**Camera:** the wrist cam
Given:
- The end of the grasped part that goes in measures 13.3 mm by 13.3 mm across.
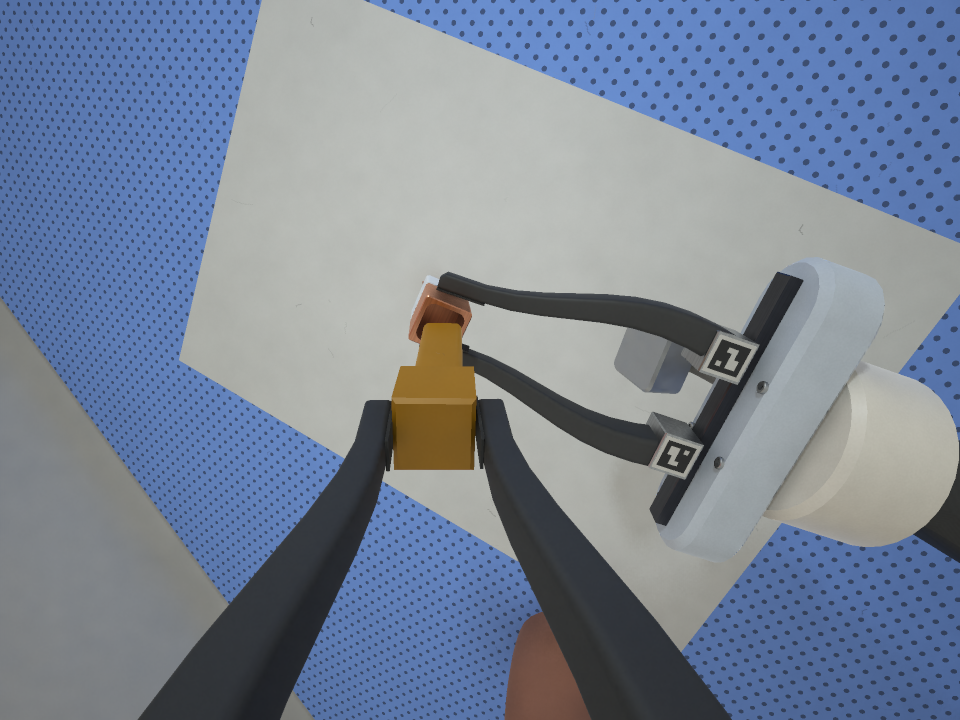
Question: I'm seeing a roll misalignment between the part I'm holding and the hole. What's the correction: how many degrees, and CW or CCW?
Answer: 23° CW
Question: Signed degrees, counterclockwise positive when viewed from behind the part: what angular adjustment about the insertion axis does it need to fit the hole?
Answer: -23
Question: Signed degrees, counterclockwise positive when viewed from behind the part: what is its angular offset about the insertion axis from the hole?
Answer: +23
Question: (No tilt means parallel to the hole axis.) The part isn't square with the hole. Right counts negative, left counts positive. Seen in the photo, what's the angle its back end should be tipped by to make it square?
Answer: -3°
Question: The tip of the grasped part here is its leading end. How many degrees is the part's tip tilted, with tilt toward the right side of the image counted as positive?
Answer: 3°
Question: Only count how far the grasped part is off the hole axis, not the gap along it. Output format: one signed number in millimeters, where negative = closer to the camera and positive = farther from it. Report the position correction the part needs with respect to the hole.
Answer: -2
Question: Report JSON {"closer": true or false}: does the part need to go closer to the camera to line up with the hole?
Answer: {"closer": true}
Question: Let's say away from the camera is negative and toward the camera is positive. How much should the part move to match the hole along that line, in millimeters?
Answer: +2 mm
